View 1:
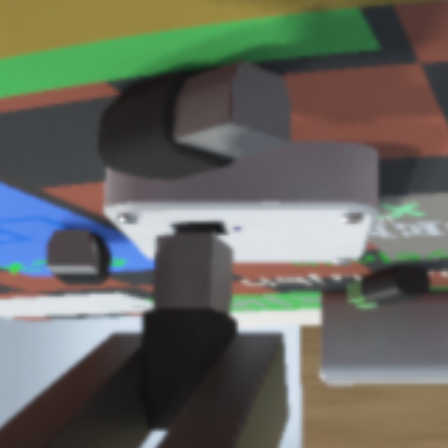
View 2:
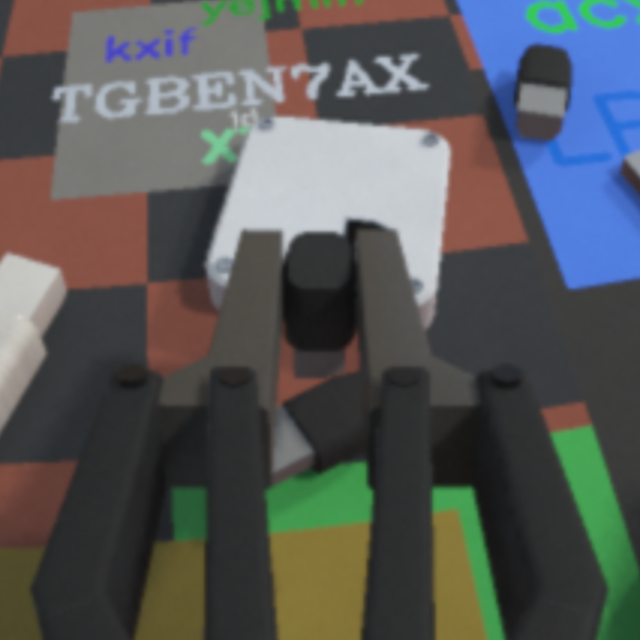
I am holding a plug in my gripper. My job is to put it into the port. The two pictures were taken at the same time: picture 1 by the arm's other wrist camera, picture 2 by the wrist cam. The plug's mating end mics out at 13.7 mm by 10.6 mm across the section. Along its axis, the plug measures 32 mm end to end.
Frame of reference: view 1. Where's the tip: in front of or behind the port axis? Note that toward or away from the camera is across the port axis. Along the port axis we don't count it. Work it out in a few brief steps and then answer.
View 1: tip at (193, 240), port at (199, 228)
View 2: tip at (319, 352), port at (365, 241)
Let g be the gap along the axis, d the offset away from view 1's camera, and s the offset to the right in view 1
s ≈ -0.9 mm
In view 1 it looks 2.1 mm out along the axis: 0.98 g + 0.2 d = 2.1
In view 2 it looks -24.1 mm out along the axis: 0.65 g + 0.74 d + 0.18 s = -24.1
Solving: g = 10.7 mm, d = -41.7 mm
Answer: in front
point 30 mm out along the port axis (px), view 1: (197, 367)
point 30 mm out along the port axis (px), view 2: (366, 156)
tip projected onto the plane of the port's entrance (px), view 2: (320, 379)
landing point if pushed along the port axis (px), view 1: (196, 177)

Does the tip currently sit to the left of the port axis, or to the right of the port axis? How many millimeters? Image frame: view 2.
10.5 mm left

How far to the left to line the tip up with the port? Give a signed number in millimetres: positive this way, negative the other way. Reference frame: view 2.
-10.5
